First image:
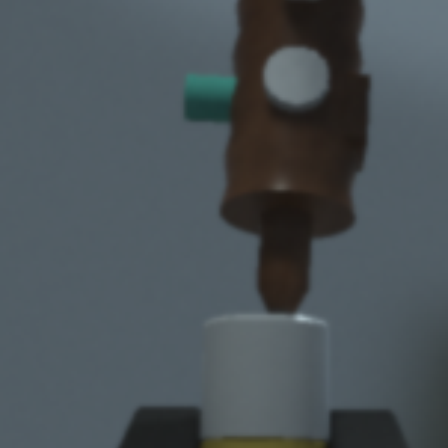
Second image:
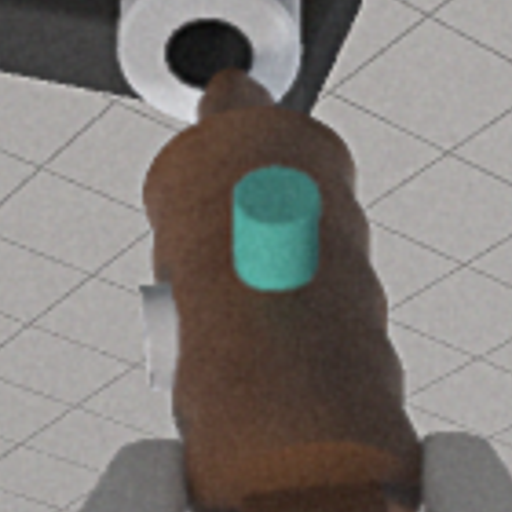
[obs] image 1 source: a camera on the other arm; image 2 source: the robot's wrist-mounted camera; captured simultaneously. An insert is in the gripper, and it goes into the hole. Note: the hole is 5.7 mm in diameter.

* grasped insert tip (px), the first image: [281, 313]
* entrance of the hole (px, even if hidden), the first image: [266, 323]
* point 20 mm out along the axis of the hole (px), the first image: [269, 112]
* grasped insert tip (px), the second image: [230, 84]
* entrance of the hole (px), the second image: [209, 55]
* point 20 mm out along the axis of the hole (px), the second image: [200, 275]
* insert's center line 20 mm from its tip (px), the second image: [274, 317]
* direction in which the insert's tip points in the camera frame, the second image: [-0.15, -0.79, 0.59]
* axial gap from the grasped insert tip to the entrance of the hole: 1 mm
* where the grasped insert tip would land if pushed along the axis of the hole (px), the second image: [230, 72]
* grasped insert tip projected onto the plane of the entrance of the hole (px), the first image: [280, 325]

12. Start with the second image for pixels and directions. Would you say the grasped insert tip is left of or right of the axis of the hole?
right

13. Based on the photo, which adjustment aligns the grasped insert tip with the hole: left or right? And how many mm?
1 mm left

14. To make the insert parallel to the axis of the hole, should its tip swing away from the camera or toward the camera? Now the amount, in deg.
2° away

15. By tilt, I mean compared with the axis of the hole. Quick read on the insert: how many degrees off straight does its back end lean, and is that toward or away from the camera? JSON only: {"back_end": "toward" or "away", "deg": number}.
{"back_end": "away", "deg": 2}

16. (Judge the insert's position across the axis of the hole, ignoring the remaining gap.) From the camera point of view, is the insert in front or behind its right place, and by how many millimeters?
Behind, 1 mm

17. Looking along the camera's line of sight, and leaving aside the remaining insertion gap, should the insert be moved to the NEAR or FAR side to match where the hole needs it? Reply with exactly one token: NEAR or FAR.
NEAR

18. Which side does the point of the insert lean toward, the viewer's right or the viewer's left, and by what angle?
The viewer's left, 8°
